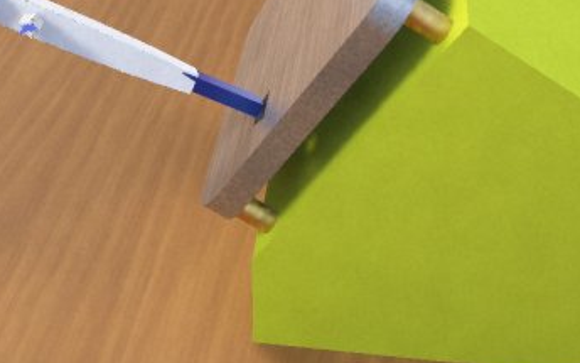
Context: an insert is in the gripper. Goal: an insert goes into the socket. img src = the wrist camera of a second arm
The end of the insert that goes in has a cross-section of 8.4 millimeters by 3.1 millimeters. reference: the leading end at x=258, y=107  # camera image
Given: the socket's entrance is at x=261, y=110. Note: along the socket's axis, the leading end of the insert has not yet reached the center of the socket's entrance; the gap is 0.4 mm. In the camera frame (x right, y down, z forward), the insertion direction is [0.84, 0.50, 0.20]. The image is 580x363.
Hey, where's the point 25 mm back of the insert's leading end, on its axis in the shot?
x=138, y=58
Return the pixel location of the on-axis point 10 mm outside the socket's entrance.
x=217, y=83
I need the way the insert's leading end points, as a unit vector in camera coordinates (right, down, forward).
[0.91, 0.37, 0.20]
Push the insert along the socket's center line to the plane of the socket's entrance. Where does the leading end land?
x=259, y=108
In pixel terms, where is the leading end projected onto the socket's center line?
x=259, y=109
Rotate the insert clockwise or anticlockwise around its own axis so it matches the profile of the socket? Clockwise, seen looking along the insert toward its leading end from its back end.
Clockwise
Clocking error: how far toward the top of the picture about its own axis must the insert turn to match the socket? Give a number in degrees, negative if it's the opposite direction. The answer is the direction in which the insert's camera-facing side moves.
-26.3
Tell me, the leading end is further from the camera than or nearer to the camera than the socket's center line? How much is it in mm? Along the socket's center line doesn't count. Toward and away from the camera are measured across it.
1.8 mm further
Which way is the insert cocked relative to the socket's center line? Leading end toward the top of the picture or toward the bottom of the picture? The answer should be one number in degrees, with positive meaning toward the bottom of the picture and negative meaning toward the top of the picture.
-8.5
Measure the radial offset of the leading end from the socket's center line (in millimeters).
1.8
